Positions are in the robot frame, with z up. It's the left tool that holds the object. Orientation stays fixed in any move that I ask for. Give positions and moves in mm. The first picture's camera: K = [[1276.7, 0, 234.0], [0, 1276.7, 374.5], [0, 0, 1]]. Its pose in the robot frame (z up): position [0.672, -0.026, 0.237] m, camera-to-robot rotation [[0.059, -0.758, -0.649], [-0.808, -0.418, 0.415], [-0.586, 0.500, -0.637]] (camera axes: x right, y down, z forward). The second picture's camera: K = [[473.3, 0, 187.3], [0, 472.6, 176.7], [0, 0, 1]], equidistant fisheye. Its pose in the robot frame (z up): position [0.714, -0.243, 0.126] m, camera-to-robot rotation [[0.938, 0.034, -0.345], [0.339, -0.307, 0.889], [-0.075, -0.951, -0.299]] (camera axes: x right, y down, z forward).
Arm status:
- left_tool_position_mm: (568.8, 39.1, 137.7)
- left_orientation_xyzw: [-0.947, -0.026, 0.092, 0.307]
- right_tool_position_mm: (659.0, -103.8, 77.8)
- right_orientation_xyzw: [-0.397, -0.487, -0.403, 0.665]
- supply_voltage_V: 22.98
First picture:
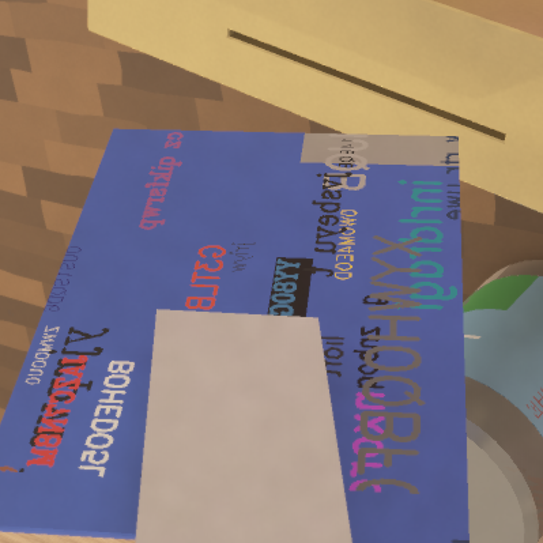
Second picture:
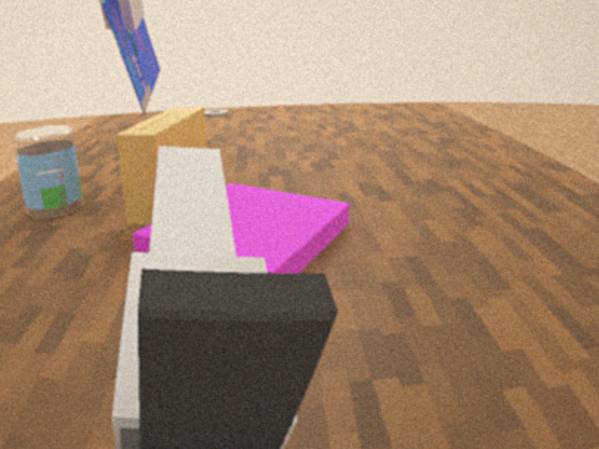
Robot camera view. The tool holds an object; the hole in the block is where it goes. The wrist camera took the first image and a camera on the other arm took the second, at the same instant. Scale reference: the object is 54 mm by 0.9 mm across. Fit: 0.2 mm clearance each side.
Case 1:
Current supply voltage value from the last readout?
22.98 V
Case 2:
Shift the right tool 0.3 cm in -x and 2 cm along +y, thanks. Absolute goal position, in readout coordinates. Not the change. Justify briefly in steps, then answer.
Now at (659.0, -103.8, 77.8)
Move by (-3.0, 20.0, 0.0)
x: 659.0 - 3.0 = 656.0
y: -103.8 + 20.0 = -83.8
z: 77.8 + 0.0 = 77.8
Final answer: (656.0, -83.8, 77.8)
